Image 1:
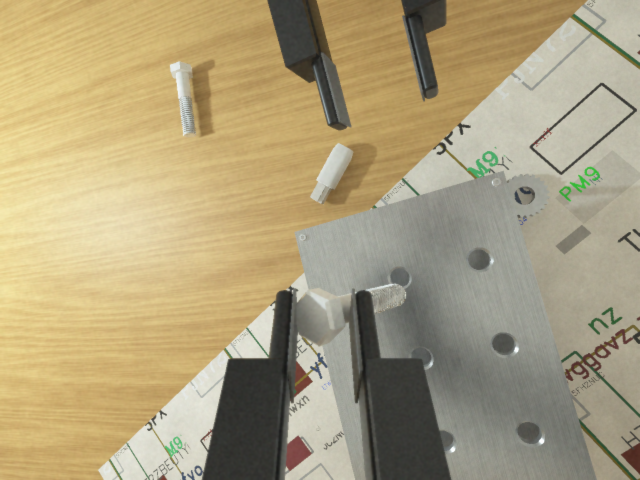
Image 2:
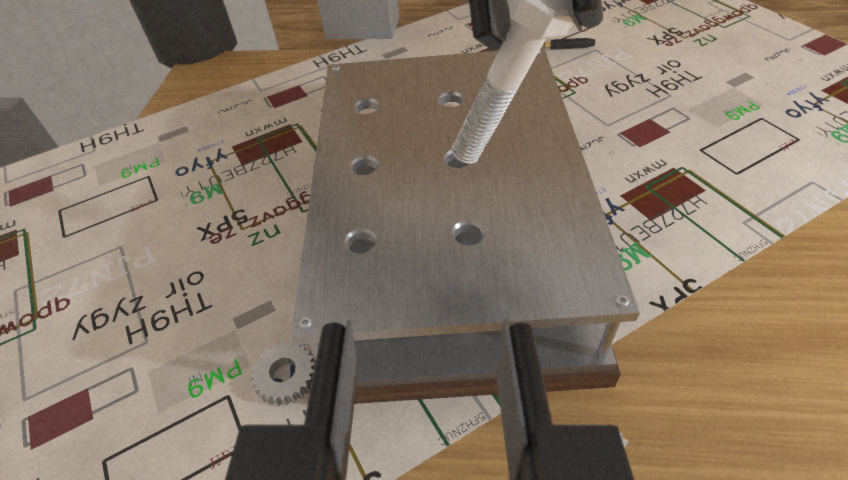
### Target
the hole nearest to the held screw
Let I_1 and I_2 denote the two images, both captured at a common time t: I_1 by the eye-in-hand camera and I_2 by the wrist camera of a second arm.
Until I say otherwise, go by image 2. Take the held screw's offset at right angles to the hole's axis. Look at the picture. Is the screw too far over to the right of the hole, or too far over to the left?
left
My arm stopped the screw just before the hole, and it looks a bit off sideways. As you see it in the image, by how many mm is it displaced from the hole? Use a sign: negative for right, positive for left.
+1.2 mm
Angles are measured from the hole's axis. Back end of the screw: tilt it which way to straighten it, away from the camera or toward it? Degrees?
Away from the camera, 2.6°
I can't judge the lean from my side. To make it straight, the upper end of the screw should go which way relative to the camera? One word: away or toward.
away
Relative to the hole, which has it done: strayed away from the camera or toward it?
away
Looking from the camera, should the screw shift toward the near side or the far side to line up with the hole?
Near side
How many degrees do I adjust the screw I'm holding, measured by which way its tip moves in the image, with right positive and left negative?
21.7°
